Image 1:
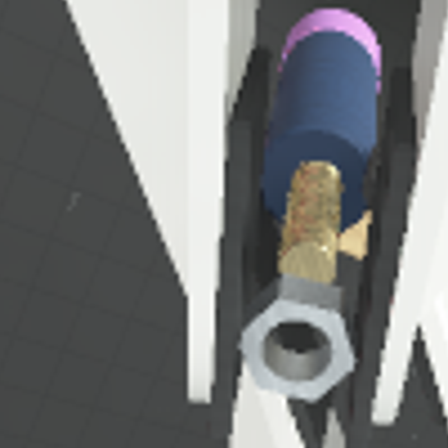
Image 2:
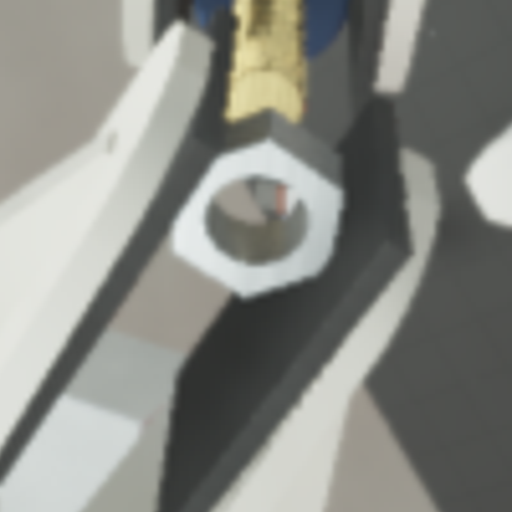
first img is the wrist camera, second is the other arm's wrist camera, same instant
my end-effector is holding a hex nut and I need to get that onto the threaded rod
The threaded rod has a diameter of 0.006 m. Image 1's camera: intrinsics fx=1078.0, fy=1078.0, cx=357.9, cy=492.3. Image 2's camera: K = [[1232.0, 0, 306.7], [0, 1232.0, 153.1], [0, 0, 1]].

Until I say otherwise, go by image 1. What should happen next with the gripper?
It's lined up and straight, so guide it straight on.
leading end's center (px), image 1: (300, 323)
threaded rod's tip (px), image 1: (306, 268)
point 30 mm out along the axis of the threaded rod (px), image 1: (286, 441)
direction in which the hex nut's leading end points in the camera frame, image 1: [0.02, -0.62, 0.78]
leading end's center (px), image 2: (259, 180)
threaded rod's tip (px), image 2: (264, 106)
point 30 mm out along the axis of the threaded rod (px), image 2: (245, 365)
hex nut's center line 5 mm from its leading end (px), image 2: (256, 220)
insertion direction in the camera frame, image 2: [0.00, -0.47, 0.88]
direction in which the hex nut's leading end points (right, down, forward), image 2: [0.00, -0.47, 0.88]
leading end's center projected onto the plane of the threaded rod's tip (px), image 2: (264, 105)
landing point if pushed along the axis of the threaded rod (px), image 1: (306, 269)
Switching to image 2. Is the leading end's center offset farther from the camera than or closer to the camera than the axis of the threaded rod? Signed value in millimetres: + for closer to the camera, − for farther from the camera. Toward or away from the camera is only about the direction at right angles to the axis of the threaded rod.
0
